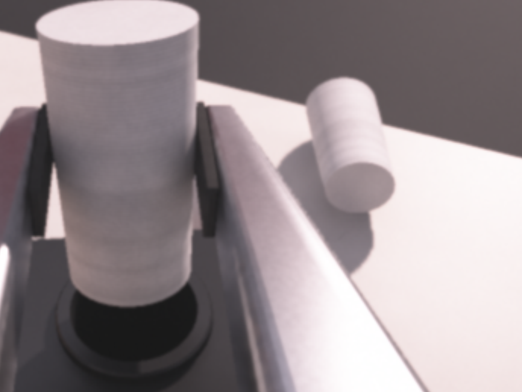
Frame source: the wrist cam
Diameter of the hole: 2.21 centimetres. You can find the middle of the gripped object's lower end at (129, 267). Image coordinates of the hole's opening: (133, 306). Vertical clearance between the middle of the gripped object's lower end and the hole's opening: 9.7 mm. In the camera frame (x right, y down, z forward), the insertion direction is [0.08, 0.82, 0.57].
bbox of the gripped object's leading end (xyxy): [70, 234, 190, 306]
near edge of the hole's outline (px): (137, 361)
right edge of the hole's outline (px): (197, 302)
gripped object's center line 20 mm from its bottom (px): (124, 159)
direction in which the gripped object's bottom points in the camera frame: [0.06, 0.92, 0.40]
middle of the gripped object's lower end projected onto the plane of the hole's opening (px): (133, 306)
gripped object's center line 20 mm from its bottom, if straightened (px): (122, 173)
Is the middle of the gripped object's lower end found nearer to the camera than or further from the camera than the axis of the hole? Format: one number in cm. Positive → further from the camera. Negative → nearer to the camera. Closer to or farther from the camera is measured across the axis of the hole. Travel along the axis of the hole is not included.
0.00
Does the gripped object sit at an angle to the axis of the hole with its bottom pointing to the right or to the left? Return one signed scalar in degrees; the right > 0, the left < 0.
-1
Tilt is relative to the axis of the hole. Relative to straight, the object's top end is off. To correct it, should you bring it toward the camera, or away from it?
toward
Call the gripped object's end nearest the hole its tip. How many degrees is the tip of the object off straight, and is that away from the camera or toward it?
11°, toward the camera
